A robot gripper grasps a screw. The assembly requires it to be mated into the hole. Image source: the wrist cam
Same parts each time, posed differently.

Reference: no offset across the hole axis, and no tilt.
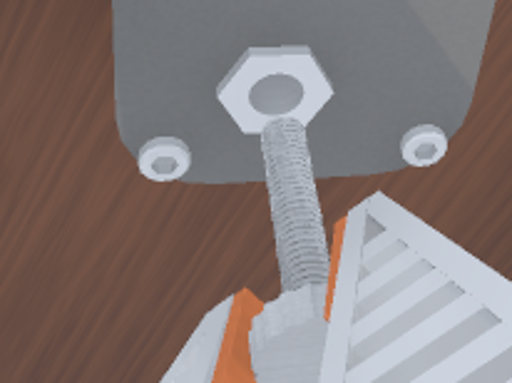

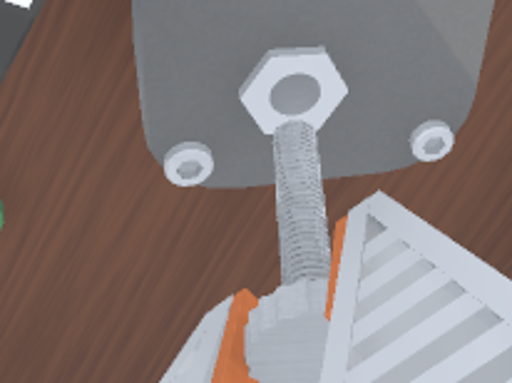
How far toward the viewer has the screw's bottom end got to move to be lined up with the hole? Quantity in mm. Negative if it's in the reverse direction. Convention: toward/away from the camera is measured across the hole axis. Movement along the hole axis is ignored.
-3
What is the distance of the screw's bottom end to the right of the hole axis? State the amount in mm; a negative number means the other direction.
-2
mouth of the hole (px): (295, 94)
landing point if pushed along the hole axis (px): (277, 80)

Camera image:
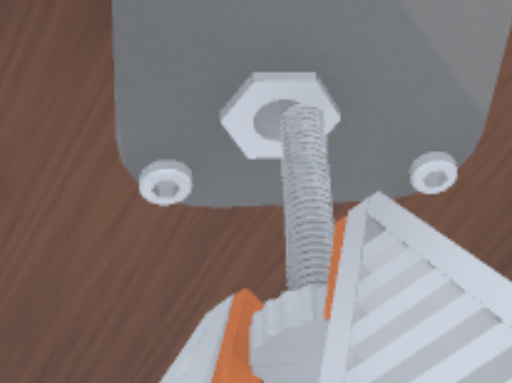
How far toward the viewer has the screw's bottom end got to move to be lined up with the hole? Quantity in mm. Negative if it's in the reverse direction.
-2
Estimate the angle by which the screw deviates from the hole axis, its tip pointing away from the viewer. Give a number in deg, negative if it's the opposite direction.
-2
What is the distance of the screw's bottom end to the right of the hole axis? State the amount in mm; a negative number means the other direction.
2
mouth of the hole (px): (281, 120)
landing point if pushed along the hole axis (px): (300, 107)

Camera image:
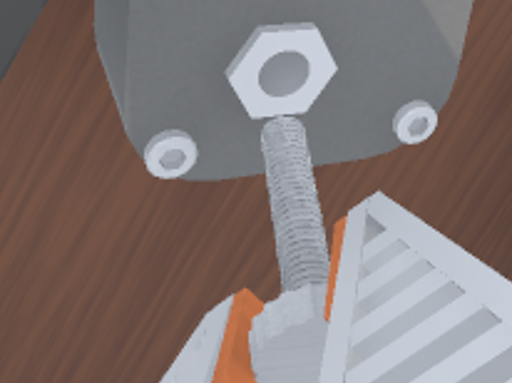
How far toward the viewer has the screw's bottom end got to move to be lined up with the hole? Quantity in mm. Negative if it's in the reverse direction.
1
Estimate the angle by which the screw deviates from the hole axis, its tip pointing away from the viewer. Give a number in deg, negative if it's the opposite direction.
-1
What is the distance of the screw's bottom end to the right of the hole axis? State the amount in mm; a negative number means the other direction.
-4
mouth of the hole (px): (284, 74)
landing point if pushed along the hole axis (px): (260, 92)

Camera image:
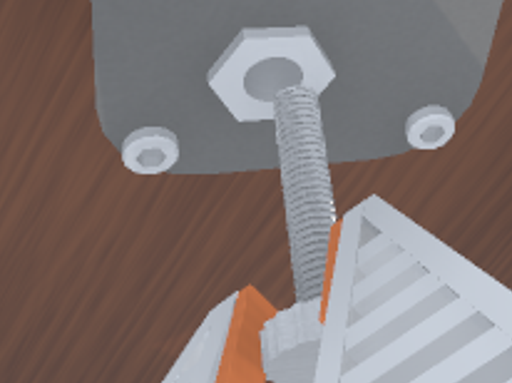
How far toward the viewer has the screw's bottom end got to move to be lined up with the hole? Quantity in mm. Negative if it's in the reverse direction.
3
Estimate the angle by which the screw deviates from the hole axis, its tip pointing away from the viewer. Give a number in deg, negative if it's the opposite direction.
-9
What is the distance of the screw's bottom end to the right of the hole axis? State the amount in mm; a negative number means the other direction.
2
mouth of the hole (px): (273, 79)
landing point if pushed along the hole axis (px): (294, 94)

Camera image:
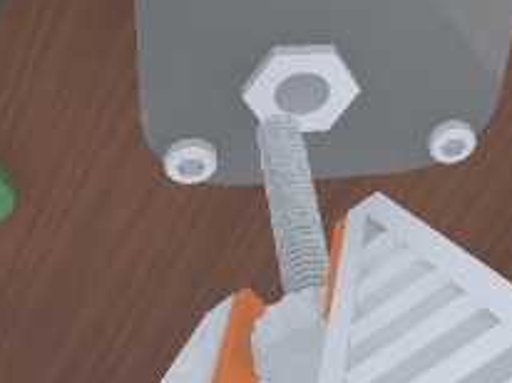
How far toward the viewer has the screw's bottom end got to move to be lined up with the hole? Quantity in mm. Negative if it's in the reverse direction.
0
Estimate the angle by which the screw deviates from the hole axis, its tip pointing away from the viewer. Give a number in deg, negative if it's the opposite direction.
-2
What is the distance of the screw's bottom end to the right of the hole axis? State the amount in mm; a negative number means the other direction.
-3
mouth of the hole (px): (302, 94)
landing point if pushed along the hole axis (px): (274, 101)
